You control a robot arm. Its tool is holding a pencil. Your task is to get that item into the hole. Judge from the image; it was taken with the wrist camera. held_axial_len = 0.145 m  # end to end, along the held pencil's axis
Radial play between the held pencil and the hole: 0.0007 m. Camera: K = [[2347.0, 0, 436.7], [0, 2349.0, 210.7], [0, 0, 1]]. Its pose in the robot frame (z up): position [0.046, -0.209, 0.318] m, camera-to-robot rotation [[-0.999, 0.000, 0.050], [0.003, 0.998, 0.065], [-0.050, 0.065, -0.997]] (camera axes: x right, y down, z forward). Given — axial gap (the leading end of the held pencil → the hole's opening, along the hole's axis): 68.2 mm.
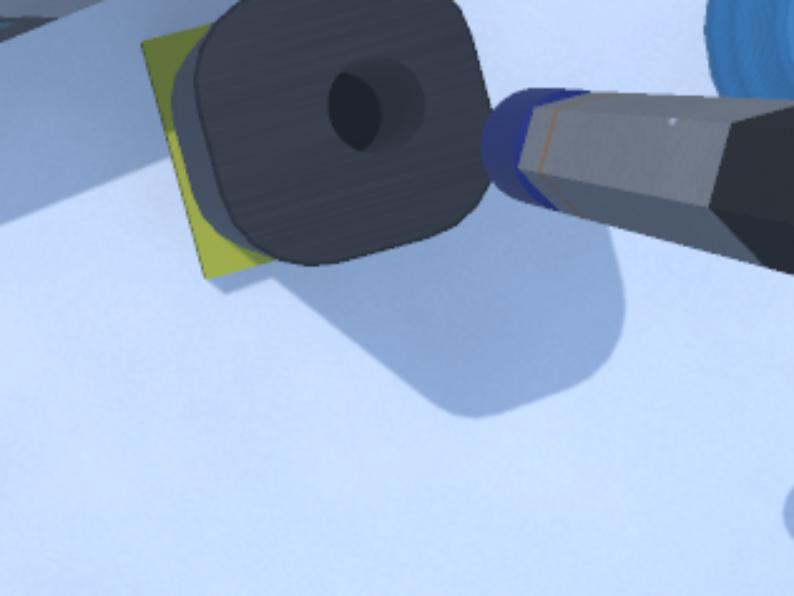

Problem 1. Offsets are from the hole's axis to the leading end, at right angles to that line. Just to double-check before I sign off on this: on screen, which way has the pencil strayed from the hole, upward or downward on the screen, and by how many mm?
Downward, 5.5 mm
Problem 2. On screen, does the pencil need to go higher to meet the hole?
Yes
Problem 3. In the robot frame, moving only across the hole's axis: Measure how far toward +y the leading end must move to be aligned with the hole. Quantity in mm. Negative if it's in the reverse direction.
-5.6
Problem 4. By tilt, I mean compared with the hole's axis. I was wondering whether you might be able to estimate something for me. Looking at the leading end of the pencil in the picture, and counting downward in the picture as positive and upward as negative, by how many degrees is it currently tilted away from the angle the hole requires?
-3°
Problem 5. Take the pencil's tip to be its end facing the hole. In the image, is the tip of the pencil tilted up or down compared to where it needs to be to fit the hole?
up
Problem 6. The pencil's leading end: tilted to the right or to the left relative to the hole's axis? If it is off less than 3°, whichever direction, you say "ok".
ok
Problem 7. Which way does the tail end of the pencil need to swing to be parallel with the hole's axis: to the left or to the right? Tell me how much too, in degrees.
Left, 1°
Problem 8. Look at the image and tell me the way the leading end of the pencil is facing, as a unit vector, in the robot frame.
[0.22, 0.00, -0.97]
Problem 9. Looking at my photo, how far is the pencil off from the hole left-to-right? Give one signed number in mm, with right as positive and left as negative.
+4.1 mm
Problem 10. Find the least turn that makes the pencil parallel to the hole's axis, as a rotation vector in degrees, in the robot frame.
[3, 1, 1]
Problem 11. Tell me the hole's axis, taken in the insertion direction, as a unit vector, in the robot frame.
[0.20, 0.05, -0.98]
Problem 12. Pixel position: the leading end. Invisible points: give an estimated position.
(535, 145)
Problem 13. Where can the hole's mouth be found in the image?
(376, 105)
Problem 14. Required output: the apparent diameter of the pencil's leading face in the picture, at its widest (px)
91 px
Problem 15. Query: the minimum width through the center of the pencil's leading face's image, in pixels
88 px
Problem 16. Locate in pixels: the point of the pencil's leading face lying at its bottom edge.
(534, 190)
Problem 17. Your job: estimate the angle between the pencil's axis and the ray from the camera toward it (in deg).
13°
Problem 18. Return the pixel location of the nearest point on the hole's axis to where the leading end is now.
(484, 76)
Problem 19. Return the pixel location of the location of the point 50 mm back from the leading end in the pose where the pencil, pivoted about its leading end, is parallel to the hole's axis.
(697, 131)
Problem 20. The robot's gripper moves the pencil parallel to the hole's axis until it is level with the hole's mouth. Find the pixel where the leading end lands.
(414, 156)
